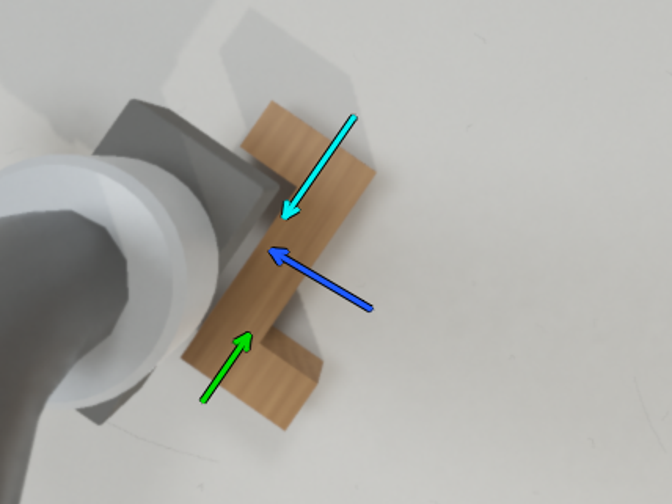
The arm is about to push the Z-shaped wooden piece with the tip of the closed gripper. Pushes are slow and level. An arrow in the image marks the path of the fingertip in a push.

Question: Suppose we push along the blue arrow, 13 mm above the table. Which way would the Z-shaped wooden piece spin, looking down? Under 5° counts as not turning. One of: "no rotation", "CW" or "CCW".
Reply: no rotation
